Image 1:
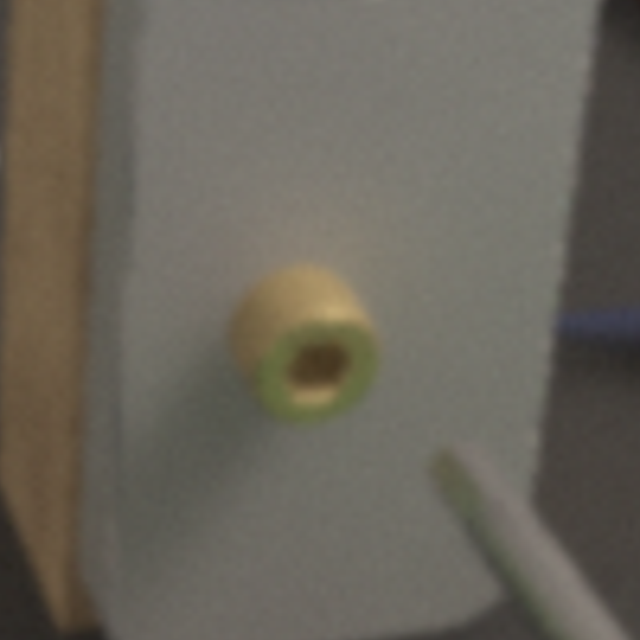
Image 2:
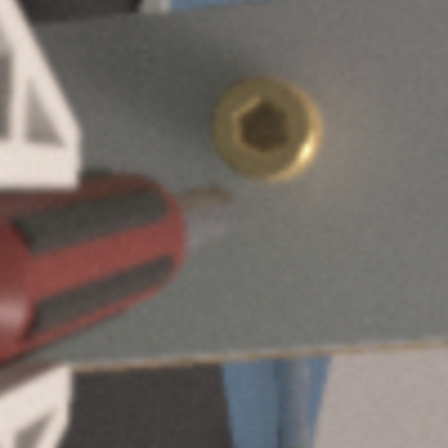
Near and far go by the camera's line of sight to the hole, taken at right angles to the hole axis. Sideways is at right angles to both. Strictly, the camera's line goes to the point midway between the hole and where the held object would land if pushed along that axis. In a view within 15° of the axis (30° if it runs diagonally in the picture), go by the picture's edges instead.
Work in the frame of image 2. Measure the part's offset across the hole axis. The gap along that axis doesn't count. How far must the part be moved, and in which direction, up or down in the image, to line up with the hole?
11 mm up

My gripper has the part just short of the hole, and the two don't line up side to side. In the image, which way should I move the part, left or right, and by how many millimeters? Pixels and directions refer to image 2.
Right, 4 mm

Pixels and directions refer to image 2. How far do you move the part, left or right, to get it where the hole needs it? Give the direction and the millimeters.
4 mm right

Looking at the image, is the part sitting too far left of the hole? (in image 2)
Yes

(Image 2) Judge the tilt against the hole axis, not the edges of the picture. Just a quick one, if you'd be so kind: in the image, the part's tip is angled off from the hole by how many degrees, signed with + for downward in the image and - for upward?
-4°
